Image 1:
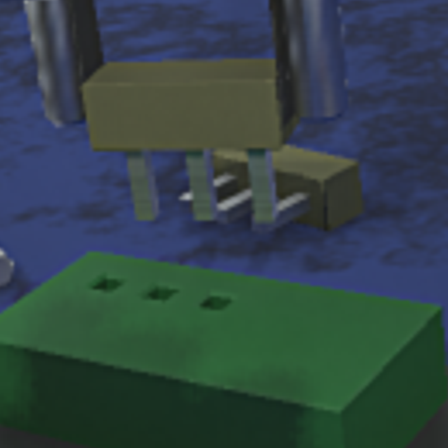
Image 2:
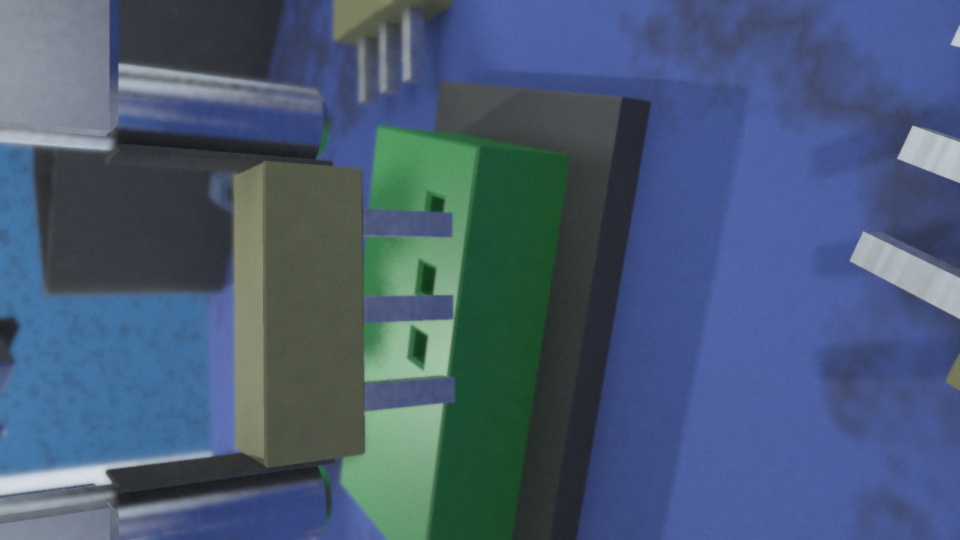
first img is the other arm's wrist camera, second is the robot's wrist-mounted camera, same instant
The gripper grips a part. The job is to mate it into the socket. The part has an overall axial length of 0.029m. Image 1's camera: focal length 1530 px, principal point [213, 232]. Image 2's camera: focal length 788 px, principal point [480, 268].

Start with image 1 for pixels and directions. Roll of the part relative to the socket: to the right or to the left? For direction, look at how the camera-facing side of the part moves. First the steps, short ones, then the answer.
Across its leading end, its midline runs from [139, 216] to [276, 217]
Matched to the socket, that would run from [147, 209] to [268, 225]
So it's rolled about 15° to the right
So: Right
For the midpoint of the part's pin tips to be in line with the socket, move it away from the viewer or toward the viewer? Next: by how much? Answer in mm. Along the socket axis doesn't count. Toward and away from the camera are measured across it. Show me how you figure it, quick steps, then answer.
Image 1: leading end at [206, 217], socket at [160, 291]
Image 2: leading end at [447, 307], socket at [425, 280]
Let g be the gap along the axis, d the offset away from image 1's camera, and s the offset to the right in image 1
s ≈ 10.6 mm
In image 1 it looks 12.6 mm out along the axis: 0.9 g + 0.43 d - 0.01 s = 12.6
In image 2 it looks -3.2 mm out along the axis: 0.88 g - 0.45 d - 0.18 s = -3.2
Solving: g = 6.6 mm, d = 15.8 mm
So: Toward, 15.8 mm
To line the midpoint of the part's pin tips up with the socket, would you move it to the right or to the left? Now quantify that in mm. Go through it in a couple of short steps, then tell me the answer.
Leading end at [206, 217], socket at [160, 291]
Gap along the axis ≈ 6.6 mm
Pushed straight in, it lands at [211, 248]
Its miss has a component of 56.2 px to the right
Scale that way ≈ 5.31 px/mm
Offset = 56.2 / 5.31 = 10.6 mm
So: Left, 10.6 mm
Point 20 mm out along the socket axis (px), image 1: [144, 190]
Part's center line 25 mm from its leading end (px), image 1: [189, 93]
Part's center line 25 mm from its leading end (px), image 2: [281, 311]
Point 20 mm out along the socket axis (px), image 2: [314, 281]
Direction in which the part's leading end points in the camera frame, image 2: [0.84, 0.00, 0.54]
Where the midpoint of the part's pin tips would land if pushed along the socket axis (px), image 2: [484, 305]
